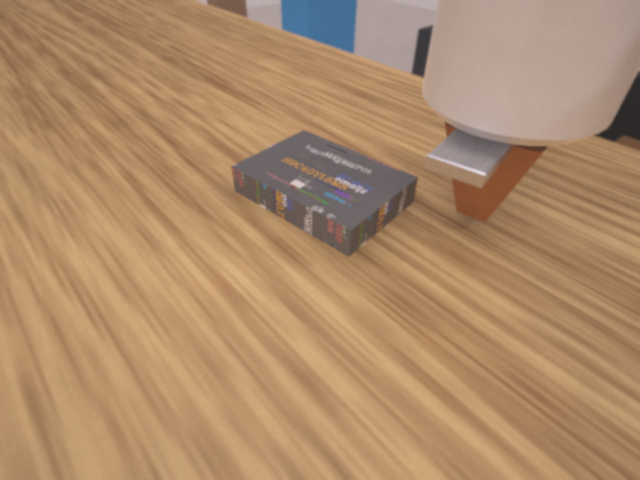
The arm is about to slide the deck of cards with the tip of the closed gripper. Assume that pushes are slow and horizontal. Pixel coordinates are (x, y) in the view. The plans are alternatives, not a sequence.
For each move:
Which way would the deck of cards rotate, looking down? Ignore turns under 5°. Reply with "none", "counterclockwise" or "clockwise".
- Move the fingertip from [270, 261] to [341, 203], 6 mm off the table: counterclockwise
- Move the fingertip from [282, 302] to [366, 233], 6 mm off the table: counterclockwise
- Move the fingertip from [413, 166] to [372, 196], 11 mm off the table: clockwise
